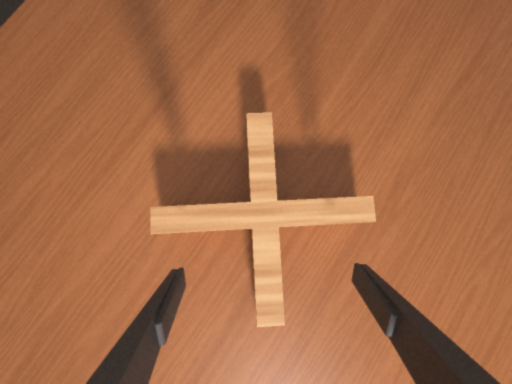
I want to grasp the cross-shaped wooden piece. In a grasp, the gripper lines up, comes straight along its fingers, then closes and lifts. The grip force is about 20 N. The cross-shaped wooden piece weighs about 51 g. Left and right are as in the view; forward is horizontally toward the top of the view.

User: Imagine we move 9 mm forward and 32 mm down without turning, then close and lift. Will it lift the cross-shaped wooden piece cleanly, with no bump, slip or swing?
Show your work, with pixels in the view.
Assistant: Open fingertips: (201, 246) and (328, 243)
Their height above the table: 13 mm
Way in: clear.
The fingers overlap it by 13 mm from their tips.
Width at the pads: 15 mm
Once gripped, the pads press on it head-on.
Weight: about 51 g
Center of mass: (263, 214)
The pads can hold that.
Answer: Yes.

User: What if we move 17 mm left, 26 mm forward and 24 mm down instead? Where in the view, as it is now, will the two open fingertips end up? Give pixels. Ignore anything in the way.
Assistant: (169, 219) and (305, 217)

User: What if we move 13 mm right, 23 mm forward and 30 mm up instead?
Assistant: (200, 232) and (423, 228)

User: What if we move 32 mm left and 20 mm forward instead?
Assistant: (119, 235) and (286, 231)

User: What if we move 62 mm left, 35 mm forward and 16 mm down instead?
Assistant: (82, 205) and (228, 202)

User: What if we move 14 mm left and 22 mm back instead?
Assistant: (152, 325) and (324, 319)

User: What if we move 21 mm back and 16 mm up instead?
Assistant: (171, 344) and (373, 336)

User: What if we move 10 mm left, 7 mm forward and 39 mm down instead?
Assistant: (187, 249) and (309, 246)
